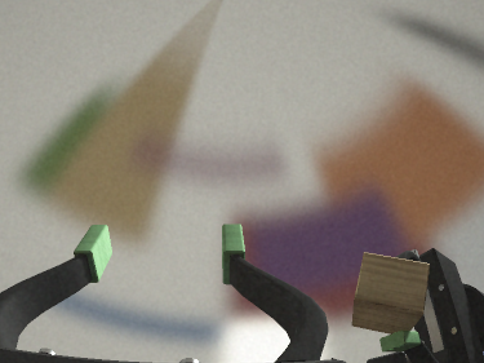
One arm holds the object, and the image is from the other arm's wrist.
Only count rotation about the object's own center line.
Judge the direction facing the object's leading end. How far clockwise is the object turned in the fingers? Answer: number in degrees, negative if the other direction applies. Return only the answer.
25

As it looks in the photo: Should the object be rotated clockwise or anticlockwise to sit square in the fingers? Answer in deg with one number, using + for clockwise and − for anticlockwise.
-25

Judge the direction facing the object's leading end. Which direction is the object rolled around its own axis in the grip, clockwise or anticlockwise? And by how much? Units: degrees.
25 degrees clockwise

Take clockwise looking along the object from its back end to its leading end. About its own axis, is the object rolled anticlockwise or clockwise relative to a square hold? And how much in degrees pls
25 degrees anticlockwise
